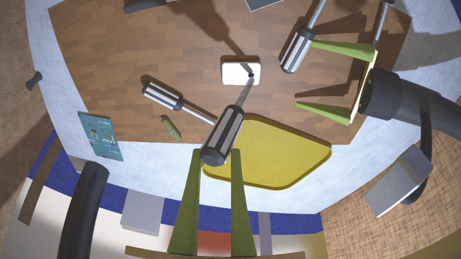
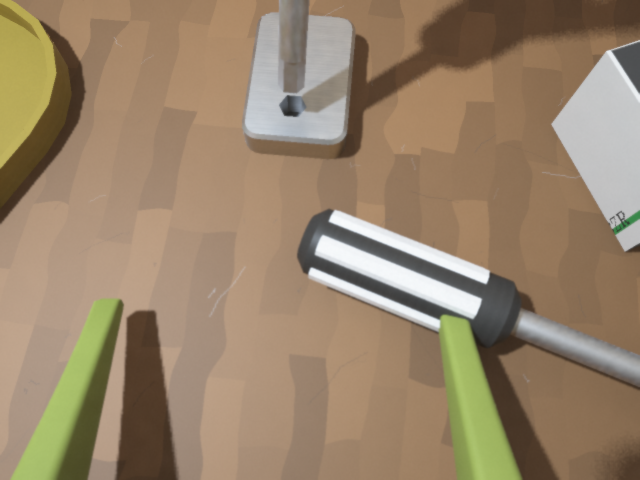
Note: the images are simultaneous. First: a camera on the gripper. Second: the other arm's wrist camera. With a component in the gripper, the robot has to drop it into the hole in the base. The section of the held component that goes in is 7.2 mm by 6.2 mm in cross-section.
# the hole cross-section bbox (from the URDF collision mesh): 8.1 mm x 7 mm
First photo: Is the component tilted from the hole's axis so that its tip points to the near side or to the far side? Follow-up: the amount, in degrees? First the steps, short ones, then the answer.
Tip at (251, 79)
50 mm back along its center line: (238, 105)
If it were straight, that would be at (256, 109)
The difference has a component of 4.5 px to the near side
At about 0.86 px/mm, that's 4.5 / 0.86 = 5.2 mm
Its back end leans asin(5.2 / 50) = 6° that way, so its tip points to the far side
Answer: far side, 6°

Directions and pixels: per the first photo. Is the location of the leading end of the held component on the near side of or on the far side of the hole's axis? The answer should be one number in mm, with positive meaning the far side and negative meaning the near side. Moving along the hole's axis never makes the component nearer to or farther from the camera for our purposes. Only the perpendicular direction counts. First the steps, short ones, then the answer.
The first photo: tip at (251, 79), hole at (251, 75)
The second photo: tip at (291, 87), hole at (292, 106)
Let g be the gap along the axis, d the offset away from the first photo's camera, and s the offset to the right in the first photo
s ≈ 0.0 mm
In the first photo it looks 4.8 mm out along the axis: 0.52 g + 0.86 d = 4.8
In the second photo it looks 0.0 mm across the axis (right is positive): -1.0 d + 0.03 s = 0.0
Solving: g = 9.2 mm, d = 0.0 mm
Answer: 0.0

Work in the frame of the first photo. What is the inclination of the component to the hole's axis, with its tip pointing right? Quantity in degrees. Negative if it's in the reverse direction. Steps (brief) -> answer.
Tip at (251, 79)
50 mm back along its center line: (238, 105)
If it were straight, that would be at (256, 109)
The difference has a component of 17.3 px left
At about 1.12 px/mm, that's 17.3 / 1.12 = 15.4 mm
Its back end leans asin(15.4 / 50) = 18° that way, so its tip points right
Answer: +18

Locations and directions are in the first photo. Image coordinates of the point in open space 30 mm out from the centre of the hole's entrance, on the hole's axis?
(253, 90)

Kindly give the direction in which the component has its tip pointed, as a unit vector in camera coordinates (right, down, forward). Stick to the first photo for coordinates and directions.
[0.32, -0.66, 0.68]

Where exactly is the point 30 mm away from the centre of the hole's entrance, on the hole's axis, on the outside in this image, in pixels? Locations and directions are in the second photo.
(287, 34)

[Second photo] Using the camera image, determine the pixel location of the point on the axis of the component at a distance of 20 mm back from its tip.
(293, 18)

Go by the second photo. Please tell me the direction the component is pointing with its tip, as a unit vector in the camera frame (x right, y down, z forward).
[-0.07, 0.61, 0.79]

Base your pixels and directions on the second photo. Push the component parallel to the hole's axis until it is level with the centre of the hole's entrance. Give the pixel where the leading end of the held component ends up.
(292, 106)

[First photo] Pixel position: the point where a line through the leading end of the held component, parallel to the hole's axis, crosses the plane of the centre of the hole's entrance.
(251, 75)

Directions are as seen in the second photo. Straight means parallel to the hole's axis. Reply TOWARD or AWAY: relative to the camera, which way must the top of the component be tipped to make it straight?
TOWARD

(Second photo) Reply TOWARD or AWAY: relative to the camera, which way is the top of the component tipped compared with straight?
AWAY
